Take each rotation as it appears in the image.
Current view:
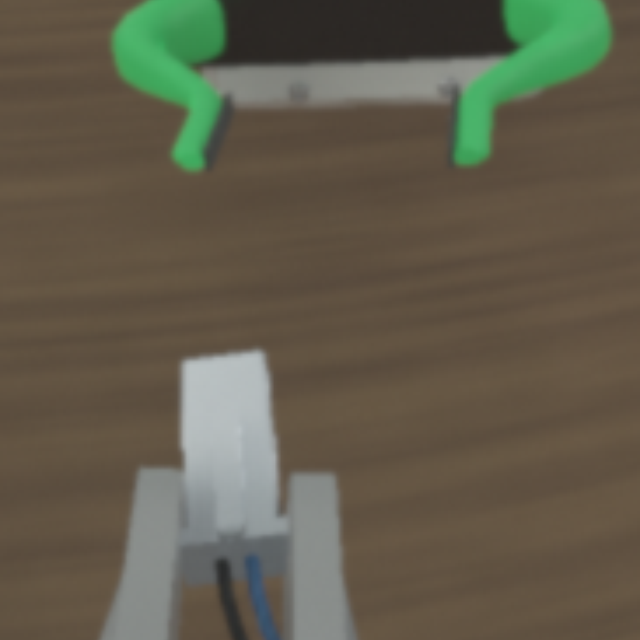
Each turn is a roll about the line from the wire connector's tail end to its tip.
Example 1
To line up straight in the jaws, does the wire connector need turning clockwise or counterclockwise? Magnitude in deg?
clockwise, 9 degrees

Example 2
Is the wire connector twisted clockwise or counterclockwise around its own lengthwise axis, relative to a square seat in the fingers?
counterclockwise
